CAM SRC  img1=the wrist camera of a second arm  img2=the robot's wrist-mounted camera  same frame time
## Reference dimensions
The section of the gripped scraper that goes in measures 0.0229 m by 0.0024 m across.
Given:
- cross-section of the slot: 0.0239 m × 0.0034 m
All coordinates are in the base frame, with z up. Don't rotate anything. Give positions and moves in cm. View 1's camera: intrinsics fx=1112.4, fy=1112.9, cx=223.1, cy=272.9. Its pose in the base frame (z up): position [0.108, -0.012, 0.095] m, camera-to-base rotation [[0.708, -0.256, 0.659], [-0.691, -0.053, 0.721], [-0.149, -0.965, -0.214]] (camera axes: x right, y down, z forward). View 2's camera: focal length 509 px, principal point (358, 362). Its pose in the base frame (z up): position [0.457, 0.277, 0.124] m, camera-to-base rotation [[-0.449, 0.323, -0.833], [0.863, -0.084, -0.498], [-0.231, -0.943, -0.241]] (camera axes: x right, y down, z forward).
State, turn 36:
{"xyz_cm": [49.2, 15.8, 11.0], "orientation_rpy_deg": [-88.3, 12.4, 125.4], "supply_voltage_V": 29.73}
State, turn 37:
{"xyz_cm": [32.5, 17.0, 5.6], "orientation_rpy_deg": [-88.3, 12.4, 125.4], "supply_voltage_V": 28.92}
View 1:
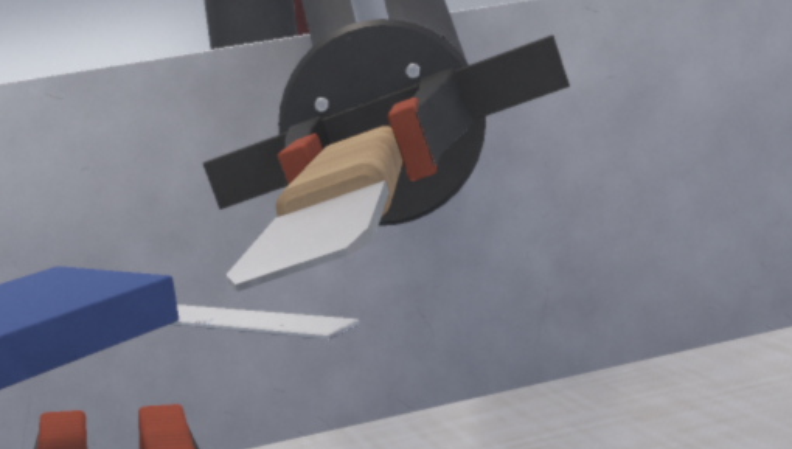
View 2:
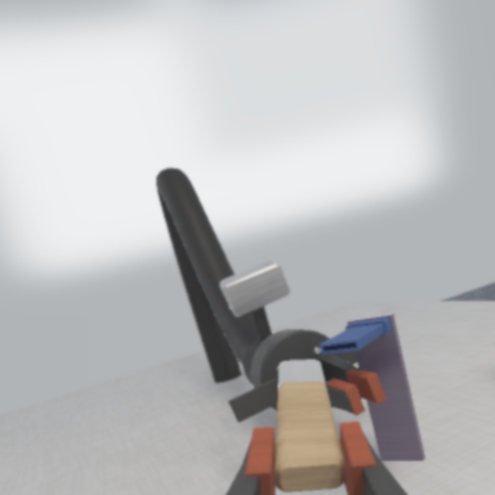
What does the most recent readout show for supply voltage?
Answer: 28.92 V
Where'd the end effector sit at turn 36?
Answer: [49.2, 15.8, 11.0]
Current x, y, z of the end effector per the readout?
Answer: [32.5, 17.0, 5.6]
